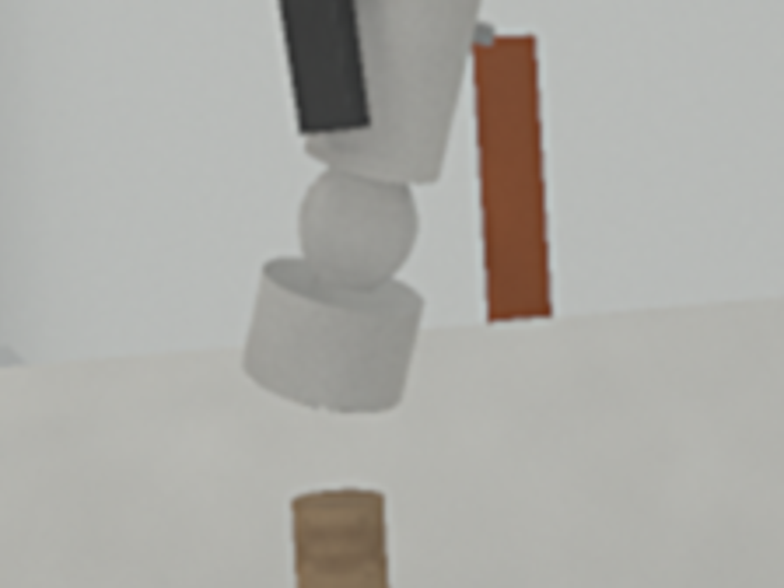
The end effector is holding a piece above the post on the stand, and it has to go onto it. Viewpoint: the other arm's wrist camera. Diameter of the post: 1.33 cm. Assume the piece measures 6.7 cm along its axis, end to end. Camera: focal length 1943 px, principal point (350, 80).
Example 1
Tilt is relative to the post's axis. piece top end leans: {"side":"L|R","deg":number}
{"side":"R","deg":15}
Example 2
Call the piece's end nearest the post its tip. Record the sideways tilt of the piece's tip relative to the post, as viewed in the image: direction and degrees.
Left, 15°
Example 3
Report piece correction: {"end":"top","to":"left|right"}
{"end":"top","to":"left"}
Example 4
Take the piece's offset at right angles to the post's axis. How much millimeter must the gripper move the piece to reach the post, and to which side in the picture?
1.3 mm to the right
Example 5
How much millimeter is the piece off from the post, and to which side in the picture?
1.3 mm to the left
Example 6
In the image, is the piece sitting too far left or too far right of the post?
Left
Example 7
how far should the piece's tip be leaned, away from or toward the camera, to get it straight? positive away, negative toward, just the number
-12°
